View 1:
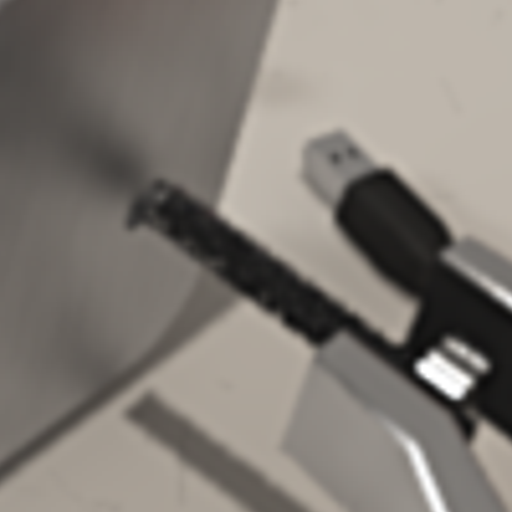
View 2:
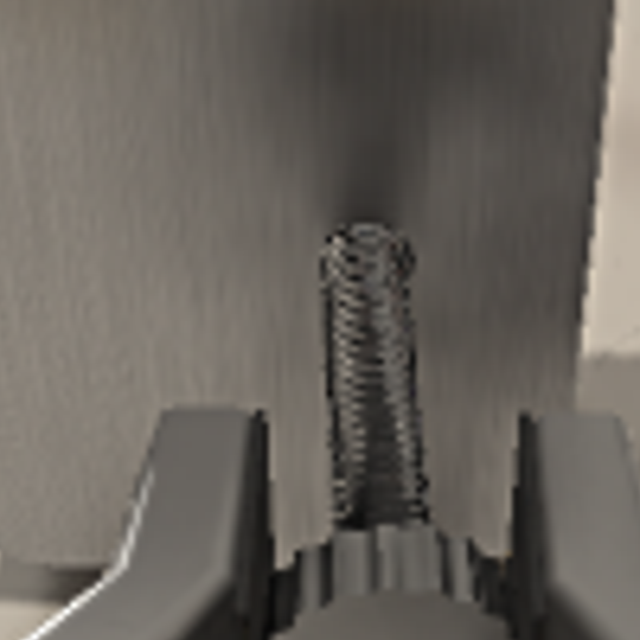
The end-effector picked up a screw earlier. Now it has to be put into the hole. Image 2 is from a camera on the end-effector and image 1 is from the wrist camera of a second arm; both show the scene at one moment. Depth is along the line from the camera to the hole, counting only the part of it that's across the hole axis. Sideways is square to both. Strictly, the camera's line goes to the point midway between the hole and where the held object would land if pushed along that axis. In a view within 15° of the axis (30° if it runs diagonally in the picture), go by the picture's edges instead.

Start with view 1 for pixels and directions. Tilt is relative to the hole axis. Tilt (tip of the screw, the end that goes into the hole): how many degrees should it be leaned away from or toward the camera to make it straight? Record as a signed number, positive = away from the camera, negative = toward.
5°
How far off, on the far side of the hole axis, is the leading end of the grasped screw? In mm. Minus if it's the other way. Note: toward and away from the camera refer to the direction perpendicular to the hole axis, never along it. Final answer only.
-2.5
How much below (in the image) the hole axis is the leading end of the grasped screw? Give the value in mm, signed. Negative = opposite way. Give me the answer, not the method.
-1.5
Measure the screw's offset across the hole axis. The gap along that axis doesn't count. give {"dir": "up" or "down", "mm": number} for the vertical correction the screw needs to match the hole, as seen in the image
{"dir": "down", "mm": 1.5}
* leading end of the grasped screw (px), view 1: (162, 203)
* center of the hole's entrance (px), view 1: (146, 204)
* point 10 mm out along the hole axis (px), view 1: (199, 245)
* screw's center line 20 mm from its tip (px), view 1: (277, 288)
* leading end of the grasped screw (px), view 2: (362, 253)
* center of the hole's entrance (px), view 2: (367, 261)
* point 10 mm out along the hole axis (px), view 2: (365, 325)
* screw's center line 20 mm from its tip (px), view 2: (372, 402)
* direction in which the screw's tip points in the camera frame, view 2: [-0.05, -0.77, 0.64]
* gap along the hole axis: 2.7 mm
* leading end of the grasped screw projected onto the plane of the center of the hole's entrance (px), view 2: (362, 237)
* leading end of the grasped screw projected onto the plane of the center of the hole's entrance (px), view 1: (147, 192)
